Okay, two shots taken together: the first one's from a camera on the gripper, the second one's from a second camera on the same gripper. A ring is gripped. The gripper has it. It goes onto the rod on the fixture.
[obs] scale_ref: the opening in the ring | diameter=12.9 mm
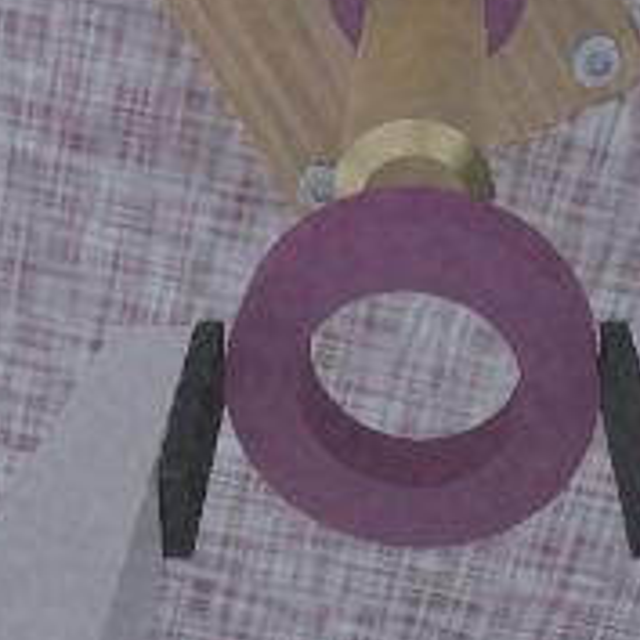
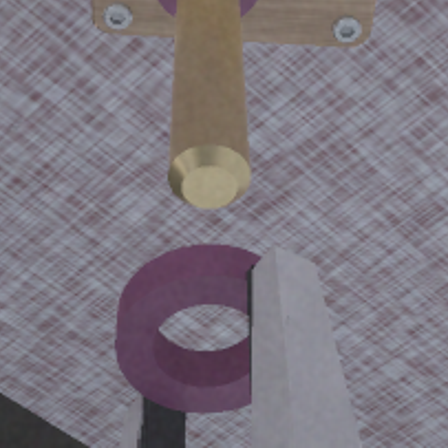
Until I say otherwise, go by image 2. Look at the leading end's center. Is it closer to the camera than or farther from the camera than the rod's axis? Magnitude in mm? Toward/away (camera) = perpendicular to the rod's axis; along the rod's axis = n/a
Farther, 0.5 mm
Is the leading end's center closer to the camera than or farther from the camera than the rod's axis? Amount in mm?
Farther, 0.5 mm
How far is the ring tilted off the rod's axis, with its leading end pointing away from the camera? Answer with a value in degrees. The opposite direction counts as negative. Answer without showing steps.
3
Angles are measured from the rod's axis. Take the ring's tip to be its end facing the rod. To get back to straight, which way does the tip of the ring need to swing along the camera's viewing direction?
Toward the camera
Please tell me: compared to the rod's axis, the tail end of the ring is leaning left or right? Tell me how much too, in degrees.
Right, 2°
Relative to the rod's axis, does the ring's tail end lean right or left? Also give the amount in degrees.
Right, 2°
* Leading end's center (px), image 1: (416, 347)
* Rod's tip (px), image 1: (413, 204)
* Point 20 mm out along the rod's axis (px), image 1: (405, 348)
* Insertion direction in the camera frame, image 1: [0.03, -0.35, 0.94]
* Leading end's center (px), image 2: (207, 311)
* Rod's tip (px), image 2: (209, 187)
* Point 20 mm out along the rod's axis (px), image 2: (210, 310)
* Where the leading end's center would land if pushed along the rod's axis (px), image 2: (206, 190)
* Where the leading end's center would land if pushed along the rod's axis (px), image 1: (423, 205)
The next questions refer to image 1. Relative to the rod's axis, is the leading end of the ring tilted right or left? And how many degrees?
Right, 3°
